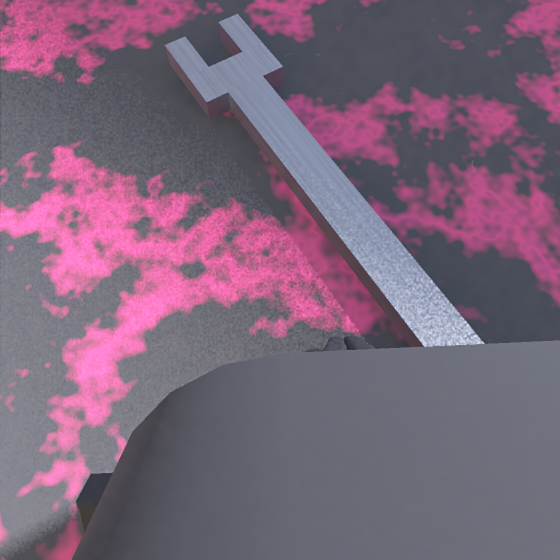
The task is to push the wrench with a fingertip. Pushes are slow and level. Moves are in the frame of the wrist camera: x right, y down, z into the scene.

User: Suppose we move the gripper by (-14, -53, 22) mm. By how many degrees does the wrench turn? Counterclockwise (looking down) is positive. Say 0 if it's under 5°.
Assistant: 0

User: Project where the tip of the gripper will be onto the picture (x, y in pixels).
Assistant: (290, 168)

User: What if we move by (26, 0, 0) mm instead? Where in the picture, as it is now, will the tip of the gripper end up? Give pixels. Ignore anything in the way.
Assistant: (439, 341)
